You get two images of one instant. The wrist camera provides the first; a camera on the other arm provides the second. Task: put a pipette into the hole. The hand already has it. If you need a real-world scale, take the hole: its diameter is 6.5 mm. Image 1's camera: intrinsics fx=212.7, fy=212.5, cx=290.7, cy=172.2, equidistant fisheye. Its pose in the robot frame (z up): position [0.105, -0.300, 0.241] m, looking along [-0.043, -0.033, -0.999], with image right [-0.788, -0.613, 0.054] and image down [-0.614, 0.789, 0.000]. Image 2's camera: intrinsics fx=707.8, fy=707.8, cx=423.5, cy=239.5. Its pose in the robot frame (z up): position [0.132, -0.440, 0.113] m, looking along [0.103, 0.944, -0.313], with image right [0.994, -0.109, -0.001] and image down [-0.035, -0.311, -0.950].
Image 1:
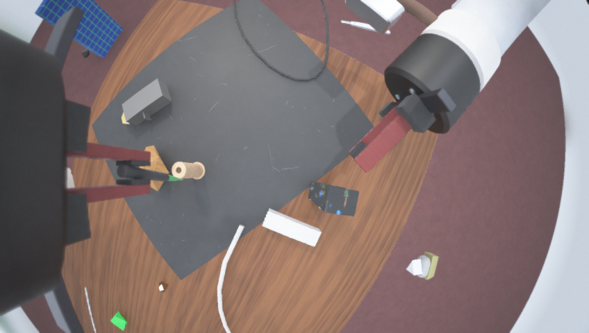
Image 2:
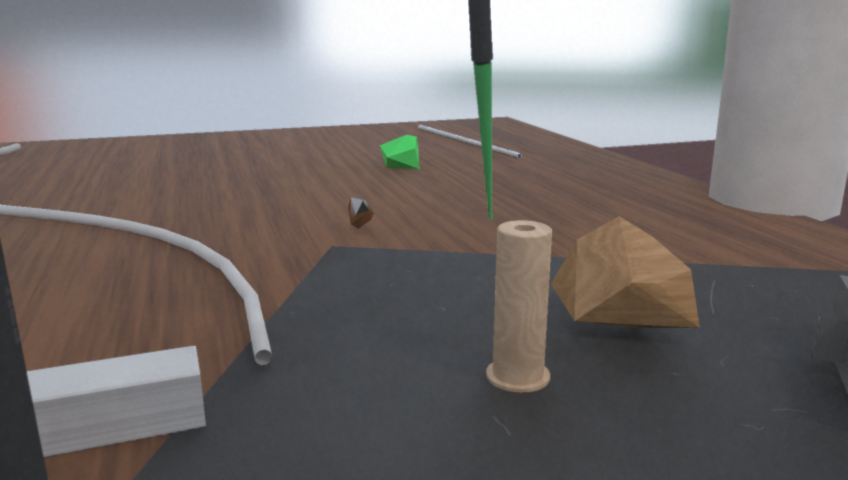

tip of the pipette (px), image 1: (182,179)
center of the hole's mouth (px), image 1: (178,170)
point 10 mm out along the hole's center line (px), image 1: (173,170)
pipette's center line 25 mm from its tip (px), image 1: (174,178)
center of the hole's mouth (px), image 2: (524,227)
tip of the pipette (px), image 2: (490,219)
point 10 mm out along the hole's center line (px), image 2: (526,195)
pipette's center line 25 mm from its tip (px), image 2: (486,141)
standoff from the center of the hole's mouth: 1.9 mm
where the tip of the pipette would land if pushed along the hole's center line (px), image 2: (490,225)
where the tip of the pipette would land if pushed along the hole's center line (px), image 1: (183,179)
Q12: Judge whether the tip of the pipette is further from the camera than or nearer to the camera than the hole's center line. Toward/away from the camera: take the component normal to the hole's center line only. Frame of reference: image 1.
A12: nearer
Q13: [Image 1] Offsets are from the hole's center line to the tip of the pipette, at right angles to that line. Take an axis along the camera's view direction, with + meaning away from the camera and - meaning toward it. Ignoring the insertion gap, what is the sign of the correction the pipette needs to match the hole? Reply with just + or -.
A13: +
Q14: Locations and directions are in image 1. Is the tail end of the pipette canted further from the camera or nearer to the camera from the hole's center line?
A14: nearer
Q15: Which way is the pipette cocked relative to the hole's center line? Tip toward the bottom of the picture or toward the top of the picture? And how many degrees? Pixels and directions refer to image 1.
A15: 4 degrees down
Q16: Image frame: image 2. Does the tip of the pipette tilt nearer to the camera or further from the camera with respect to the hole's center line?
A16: further
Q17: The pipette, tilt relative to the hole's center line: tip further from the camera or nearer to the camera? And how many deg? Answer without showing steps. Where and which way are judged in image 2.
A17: 11 degrees further
